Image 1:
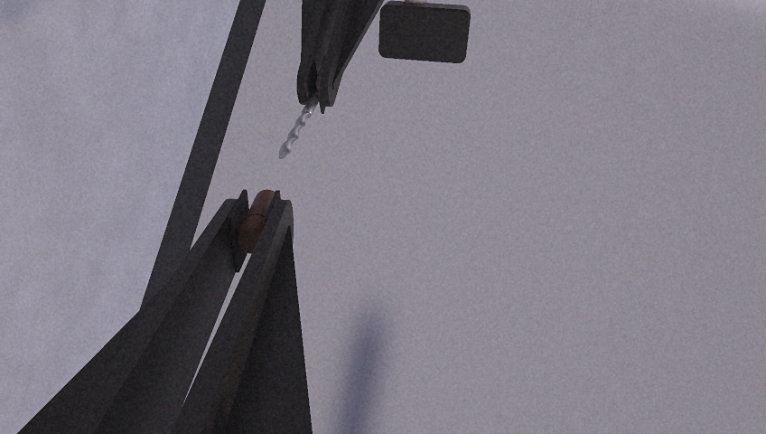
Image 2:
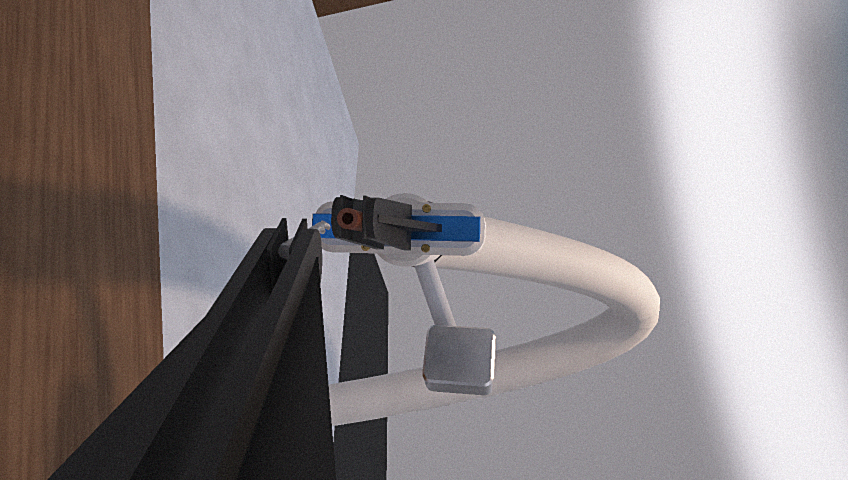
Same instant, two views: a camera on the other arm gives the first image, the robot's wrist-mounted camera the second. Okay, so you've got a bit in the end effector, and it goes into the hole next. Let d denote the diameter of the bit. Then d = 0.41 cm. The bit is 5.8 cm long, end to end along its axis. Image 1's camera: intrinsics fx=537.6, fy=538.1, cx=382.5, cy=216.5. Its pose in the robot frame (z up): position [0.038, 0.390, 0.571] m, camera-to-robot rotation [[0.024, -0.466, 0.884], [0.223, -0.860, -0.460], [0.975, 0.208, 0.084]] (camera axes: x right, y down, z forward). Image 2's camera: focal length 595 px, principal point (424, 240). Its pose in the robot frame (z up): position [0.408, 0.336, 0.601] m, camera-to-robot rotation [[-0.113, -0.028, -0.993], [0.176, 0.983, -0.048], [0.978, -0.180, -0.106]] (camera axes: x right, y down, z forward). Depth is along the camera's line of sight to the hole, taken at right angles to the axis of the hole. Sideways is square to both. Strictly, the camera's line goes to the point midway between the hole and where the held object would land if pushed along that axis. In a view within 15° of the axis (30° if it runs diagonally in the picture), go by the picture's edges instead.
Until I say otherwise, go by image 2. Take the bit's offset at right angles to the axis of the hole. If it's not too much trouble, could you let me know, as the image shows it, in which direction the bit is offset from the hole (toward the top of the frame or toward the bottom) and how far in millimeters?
Toward the bottom of the frame, 3.9 mm
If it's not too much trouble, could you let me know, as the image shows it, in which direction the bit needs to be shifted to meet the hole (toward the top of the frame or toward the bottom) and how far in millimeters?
Toward the top of the frame, 3.9 mm
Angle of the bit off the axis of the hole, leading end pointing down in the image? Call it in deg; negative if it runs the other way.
-8
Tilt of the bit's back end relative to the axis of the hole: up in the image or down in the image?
down
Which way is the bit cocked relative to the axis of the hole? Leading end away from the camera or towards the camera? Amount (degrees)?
9° away
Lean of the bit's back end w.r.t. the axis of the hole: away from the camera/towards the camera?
towards
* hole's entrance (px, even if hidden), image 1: (268, 201)
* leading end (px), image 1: (282, 155)
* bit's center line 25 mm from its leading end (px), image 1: (301, 122)
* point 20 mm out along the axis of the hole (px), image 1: (279, 175)
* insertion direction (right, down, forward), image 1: [0.00, 0.47, -0.88]
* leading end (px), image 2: (325, 225)
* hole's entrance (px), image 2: (347, 218)
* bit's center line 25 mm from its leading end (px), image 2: (311, 234)
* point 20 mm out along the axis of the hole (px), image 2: (332, 214)
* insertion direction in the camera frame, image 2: [0.13, 0.02, 0.99]
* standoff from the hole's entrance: 27.8 mm
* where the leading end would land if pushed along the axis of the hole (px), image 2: (346, 228)
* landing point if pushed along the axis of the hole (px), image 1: (267, 189)
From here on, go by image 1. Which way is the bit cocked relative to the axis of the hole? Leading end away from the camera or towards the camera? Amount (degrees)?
11° away
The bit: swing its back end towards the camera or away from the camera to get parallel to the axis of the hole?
away
